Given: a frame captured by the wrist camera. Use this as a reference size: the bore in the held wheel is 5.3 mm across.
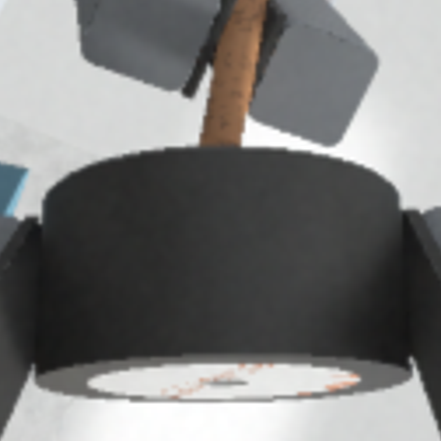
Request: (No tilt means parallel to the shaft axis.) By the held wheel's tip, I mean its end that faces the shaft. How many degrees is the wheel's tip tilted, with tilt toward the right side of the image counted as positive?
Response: -10°
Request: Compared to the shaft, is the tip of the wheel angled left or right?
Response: Left.
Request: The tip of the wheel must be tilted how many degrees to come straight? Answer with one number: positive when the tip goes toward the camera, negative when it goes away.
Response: -7°
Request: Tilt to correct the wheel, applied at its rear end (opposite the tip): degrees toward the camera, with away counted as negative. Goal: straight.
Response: 7°
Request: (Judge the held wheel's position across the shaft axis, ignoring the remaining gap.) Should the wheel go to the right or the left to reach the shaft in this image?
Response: The left
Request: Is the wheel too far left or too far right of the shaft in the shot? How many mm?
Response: Right, 1.5 mm
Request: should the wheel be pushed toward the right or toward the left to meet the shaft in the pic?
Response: toward the left
